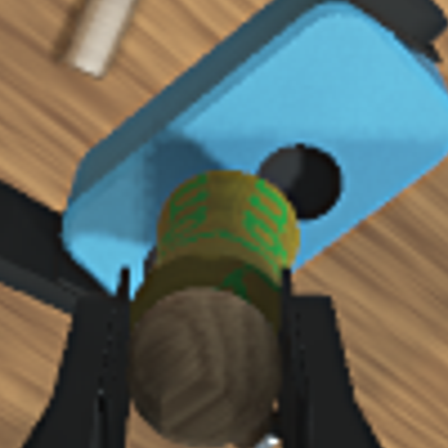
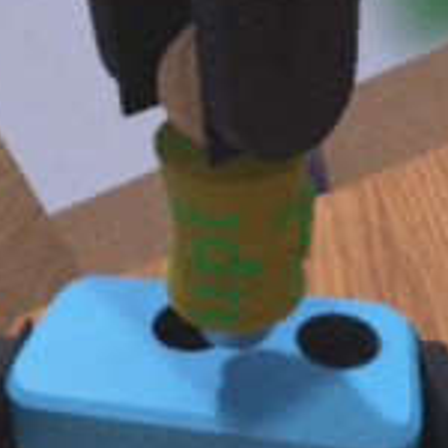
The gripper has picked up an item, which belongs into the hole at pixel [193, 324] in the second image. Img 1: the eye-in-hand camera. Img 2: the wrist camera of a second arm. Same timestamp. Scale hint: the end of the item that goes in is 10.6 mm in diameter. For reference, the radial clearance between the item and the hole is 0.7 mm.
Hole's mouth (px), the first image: [298, 184]
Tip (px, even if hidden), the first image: [232, 211]
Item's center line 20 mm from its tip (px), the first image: [218, 288]
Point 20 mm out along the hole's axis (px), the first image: [309, 267]
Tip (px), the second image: [236, 321]
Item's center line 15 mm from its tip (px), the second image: [235, 232]
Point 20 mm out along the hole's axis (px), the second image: [188, 203]
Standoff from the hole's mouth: 5.7 mm
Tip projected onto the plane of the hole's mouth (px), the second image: [236, 354]
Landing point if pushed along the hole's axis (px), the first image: [232, 189]
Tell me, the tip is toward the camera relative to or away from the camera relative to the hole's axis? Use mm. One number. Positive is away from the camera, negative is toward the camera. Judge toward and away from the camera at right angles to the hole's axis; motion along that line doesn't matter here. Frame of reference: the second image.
-6.8
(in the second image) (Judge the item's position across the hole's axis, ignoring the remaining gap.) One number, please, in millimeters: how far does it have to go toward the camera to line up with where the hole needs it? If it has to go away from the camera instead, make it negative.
-6.8 mm
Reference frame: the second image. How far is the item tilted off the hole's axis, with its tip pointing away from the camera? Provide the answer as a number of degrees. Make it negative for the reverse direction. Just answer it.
7
